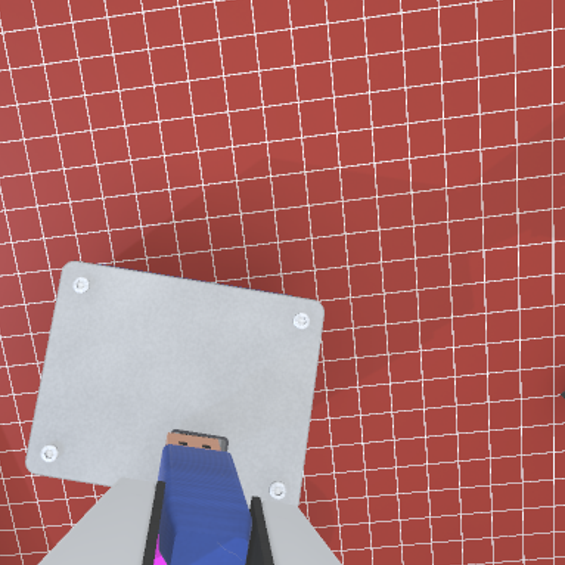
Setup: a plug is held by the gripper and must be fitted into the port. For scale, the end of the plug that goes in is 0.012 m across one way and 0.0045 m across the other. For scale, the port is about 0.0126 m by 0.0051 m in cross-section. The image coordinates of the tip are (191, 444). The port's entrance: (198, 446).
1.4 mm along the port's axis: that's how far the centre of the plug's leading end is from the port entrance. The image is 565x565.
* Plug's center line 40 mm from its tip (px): (207, 542)
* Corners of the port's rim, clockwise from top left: (173, 431), (226, 440), (222, 462), (170, 453)
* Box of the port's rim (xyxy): [170, 431, 226, 462]
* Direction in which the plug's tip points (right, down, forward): [-0.09, -0.02, 1.00]
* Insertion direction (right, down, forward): [-0.02, 0.12, 0.99]
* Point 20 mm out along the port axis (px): (199, 472)
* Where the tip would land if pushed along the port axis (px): (191, 443)
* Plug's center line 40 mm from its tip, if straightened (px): (191, 507)
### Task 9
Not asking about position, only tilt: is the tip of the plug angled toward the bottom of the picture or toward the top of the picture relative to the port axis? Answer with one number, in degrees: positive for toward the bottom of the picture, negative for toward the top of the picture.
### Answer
-8
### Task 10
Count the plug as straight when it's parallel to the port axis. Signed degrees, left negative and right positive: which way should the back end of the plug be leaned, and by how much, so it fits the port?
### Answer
-4°
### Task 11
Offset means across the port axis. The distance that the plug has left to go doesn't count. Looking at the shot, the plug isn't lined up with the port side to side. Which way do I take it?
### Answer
Right
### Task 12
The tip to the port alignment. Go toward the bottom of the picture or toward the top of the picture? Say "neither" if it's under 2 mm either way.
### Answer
neither
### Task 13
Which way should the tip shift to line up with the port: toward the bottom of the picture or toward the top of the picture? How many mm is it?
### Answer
Down, 0.8 mm
